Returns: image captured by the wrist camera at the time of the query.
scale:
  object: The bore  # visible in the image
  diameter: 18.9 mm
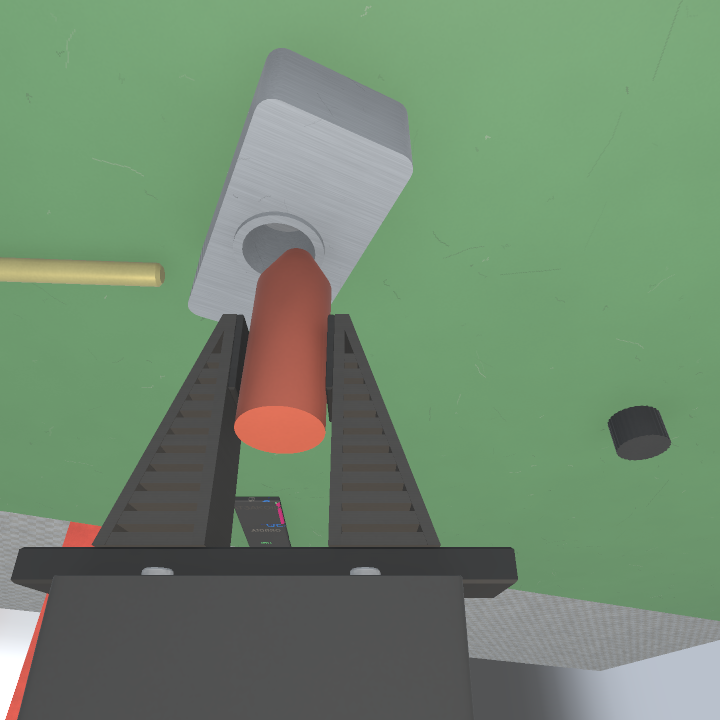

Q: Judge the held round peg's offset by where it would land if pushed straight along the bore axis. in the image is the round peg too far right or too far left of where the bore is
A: too far right
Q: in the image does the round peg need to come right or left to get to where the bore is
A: left
